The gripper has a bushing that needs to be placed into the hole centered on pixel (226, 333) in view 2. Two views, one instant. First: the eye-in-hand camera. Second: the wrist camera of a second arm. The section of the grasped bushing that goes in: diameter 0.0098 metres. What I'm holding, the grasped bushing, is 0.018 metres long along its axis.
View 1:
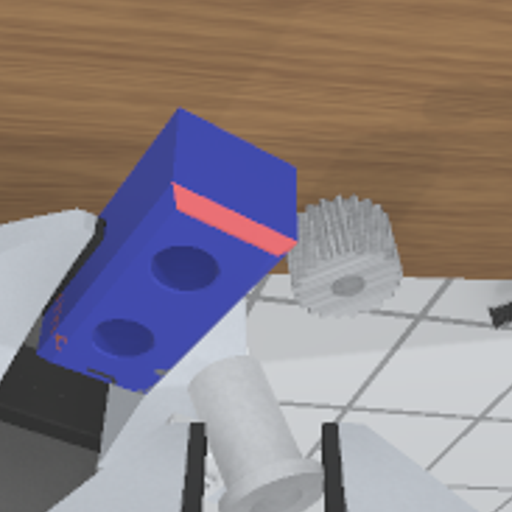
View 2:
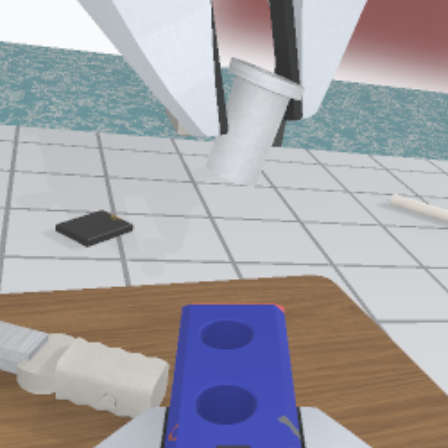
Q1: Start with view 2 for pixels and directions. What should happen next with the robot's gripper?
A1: Swing the bushing's back end 21° left and 7° closer to the camera, pivoting on its leading end. Shift the bushing 1.0 mm left and 11.6 mm closer to the camera. Then slide it straight in.
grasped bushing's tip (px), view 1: [224, 379]
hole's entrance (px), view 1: [184, 270]
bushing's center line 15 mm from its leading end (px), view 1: [267, 481]
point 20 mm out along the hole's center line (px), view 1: [176, 378]
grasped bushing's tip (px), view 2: [231, 175]
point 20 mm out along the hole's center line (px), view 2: [225, 236]
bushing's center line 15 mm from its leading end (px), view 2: [262, 90]
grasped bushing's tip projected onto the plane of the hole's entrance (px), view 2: [231, 301]
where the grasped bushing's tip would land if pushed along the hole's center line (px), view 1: [230, 227]
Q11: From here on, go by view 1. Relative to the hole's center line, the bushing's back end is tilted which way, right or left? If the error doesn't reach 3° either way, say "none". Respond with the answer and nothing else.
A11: right
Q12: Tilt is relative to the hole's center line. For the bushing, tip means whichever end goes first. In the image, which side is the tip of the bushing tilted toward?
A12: Left
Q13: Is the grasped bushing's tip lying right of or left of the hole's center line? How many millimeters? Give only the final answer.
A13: right, 6.3 mm
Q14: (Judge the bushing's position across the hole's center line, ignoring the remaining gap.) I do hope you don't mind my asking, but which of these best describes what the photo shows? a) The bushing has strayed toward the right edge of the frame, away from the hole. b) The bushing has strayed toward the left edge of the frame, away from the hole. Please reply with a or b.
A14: a
